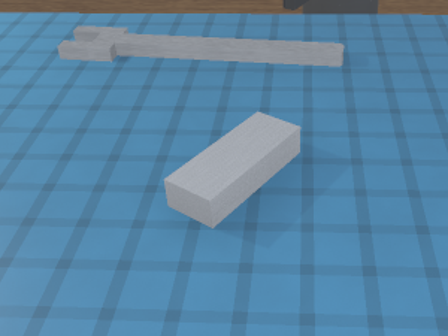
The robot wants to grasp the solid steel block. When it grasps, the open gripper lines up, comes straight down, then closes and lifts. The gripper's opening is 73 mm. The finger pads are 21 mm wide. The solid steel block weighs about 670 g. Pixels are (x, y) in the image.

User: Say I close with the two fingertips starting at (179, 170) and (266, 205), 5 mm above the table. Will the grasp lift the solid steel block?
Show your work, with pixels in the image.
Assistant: Way in: clear.
The fingers overlap it by 17 mm from their tips.
Width at the pads: 38 mm
Once gripped, the pads press on it head-on.
Weight: about 670 g
Center of mass: (237, 164), 19 mm horizontally from the middle of where it's gripped
The pads can hold that.
Answer: Yes.
